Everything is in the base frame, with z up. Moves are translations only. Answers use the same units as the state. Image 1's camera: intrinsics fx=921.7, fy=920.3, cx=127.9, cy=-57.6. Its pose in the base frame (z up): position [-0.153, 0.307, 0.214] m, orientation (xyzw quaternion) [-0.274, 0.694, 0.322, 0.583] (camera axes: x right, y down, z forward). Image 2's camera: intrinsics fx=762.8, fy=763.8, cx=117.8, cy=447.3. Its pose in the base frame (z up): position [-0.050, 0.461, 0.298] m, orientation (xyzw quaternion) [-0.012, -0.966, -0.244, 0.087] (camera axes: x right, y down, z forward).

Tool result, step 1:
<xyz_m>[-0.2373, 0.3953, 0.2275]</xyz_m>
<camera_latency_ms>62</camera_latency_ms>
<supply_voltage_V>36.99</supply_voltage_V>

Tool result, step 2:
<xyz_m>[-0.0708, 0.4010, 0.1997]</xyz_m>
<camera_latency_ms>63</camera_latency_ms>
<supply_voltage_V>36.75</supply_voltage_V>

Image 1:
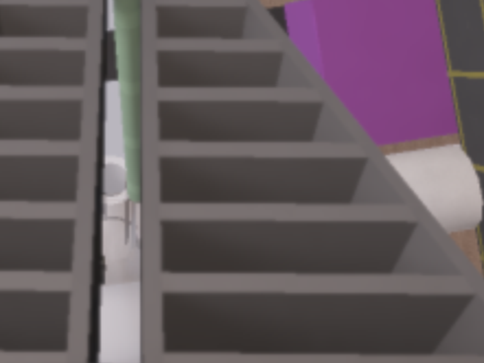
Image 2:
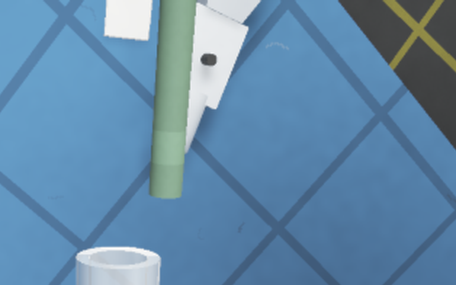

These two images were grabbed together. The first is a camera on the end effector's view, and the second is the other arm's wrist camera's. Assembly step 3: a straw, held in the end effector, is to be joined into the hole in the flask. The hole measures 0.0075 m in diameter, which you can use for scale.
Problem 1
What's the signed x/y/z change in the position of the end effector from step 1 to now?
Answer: [0.1665, 0.0057, -0.0278]
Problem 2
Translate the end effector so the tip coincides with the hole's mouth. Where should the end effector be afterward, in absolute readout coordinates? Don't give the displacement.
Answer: [-0.0640, 0.4079, 0.2042]
